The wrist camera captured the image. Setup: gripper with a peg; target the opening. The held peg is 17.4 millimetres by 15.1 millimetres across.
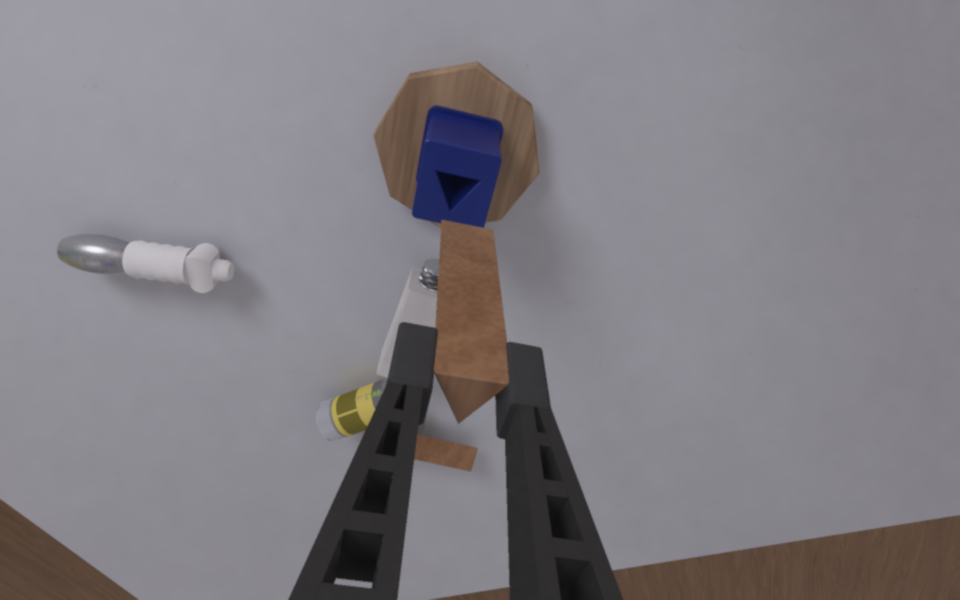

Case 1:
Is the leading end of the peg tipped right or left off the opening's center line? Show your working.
Leading end at (464, 237)
50 mm back along its center line: (466, 328)
If it were straight, that would be at (459, 329)
The difference has a component of 6.7 px right
At about 3.92 px/mm, that's 6.7 / 3.92 = 1.7 mm
Its back end leans asin(1.7 / 50) = 2° that way, so its leading end points left
Final answer: left

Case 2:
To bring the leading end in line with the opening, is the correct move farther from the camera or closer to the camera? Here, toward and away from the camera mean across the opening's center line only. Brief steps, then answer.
Leading end at (464, 237), opening at (455, 188)
Gap along the axis ≈ 39.3 mm
Pushed straight in, it lands at (466, 190)
Its miss has a component of 1.5 px farther from the camera
Scale that way ≈ 2.38 px/mm
Offset = 1.5 / 2.38 = 0.6 mm
Final answer: closer

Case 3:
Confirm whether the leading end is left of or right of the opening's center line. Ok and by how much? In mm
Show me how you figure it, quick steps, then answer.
Leading end at (464, 237), opening at (455, 188)
Gap along the axis ≈ 39.3 mm
Pushed straight in, it lands at (466, 190)
Its miss has a component of 11.6 px right
Scale that way ≈ 2.54 px/mm
Offset = 11.6 / 2.54 = 4.6 mm
Final answer: right, 4.6 mm

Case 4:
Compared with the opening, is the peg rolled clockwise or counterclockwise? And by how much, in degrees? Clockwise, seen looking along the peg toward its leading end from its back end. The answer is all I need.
0°

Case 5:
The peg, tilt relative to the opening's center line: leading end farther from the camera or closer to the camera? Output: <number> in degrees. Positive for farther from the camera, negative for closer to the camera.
1
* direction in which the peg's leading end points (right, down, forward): [-0.03, -0.56, 0.83]
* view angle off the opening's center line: 23°
